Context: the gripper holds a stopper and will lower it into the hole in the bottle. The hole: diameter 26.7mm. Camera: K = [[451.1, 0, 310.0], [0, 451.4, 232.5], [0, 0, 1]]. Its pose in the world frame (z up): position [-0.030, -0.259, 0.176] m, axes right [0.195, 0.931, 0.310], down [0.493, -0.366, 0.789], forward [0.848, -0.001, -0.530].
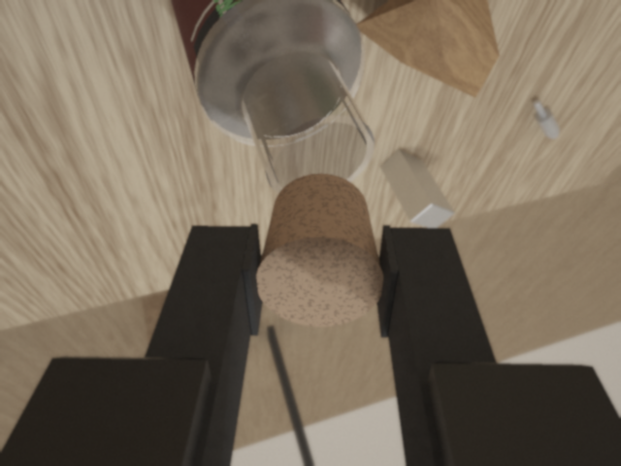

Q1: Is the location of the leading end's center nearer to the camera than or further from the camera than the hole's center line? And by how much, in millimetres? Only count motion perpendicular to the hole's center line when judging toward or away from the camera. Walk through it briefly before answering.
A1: Leading end at (320, 214), hole at (321, 161)
Gap along the axis ≈ 13.9 mm
Pushed straight in, it lands at (304, 175)
Its miss has a component of 6.6 px further from the camera
Scale that way ≈ 2.33 px/mm
Offset = 6.6 / 2.33 = 2.8 mm
=> Further, 2.8 mm
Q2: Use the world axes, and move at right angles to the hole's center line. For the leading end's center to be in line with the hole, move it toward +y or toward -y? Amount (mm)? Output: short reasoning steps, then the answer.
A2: Move to the right ≈ 5.9 mm, along [-0.07, 1.00, 0.00]
Move further from the camera ≈ -2.8 mm, along [1.00, 0.07, 0.00]
y: 5.9 × 1.0 + -2.8 × 0.07 = 5.7 mm
=> +y, 5.7 mm
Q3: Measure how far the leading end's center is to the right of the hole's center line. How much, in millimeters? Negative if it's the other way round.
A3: -5.9
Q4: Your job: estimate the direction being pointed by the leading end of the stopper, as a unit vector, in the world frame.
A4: [0.35, 0.25, -0.90]
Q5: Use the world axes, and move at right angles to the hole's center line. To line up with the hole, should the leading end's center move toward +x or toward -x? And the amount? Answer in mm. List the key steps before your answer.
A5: Move to the right ≈ 5.9 mm, along [-0.07, 1.00, 0.00]
Move further from the camera ≈ -2.8 mm, along [1.00, 0.07, 0.00]
x: 5.9 × -0.07 + -2.8 × 1.0 = -3.2 mm
=> -x, 3.2 mm
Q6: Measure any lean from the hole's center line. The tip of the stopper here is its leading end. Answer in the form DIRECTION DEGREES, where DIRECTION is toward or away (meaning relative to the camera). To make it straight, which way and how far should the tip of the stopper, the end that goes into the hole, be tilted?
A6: toward 22
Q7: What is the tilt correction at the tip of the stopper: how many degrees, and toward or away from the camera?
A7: 22° toward the camera
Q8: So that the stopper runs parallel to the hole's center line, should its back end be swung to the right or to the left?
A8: Right
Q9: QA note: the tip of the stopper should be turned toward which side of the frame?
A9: Left
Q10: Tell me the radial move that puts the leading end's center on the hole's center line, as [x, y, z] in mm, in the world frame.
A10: [-3.3, 5.6, 0.0]
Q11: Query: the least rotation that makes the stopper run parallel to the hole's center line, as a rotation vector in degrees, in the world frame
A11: [-15, 21, 0]
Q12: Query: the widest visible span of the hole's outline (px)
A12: 98 px
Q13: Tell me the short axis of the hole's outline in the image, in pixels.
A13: 64 px
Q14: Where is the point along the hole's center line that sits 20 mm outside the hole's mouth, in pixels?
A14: (347, 217)
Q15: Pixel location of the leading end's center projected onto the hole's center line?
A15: (338, 199)
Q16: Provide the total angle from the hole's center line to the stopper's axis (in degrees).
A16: 25°
